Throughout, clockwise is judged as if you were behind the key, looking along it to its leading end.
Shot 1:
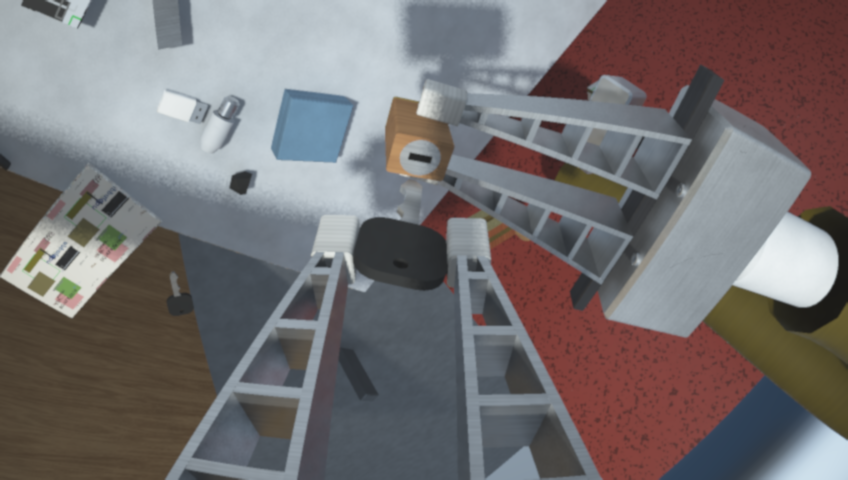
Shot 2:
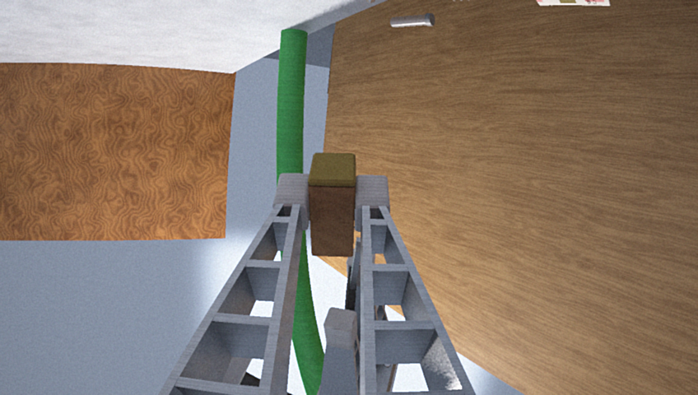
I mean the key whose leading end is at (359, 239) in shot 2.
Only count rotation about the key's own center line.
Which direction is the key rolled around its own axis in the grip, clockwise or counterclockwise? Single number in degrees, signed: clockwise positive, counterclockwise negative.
+13
